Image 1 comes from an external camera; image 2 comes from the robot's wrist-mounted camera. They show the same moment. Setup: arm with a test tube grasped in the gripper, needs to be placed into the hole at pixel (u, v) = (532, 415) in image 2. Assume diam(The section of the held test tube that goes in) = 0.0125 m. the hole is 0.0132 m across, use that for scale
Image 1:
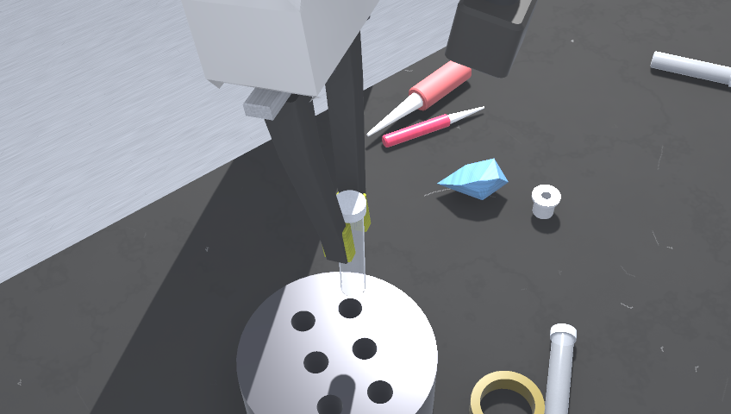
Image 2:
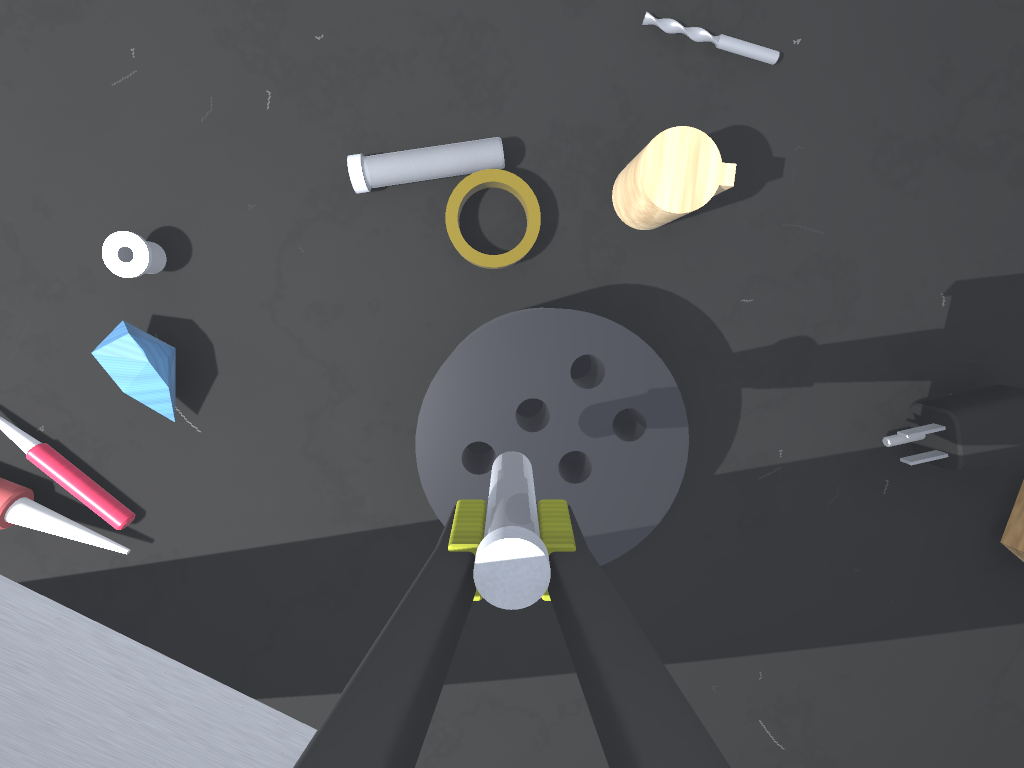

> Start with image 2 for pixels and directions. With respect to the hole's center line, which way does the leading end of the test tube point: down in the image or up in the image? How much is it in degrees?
Up, 0.8°
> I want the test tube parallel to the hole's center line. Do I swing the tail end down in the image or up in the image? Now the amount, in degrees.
Up, 0.8°
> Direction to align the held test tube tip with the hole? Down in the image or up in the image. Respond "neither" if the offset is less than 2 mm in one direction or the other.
Up
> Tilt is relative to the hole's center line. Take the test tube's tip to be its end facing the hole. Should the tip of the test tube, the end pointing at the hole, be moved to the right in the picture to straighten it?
No
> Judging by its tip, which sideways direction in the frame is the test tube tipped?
Right
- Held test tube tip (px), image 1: (353, 288)
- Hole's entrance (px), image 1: (364, 348)
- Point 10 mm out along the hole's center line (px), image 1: (364, 338)
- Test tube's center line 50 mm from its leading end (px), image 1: (350, 222)
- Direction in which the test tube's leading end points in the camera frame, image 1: [0.02, 0.67, 0.74]
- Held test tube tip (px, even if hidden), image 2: (511, 469)
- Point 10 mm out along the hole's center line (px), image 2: (534, 421)
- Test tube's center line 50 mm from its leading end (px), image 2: (511, 542)
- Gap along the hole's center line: 38.6 mm
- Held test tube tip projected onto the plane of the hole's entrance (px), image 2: (508, 438)
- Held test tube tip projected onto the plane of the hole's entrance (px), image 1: (355, 329)
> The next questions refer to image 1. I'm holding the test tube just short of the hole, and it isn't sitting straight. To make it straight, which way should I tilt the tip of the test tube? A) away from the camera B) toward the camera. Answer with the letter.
A
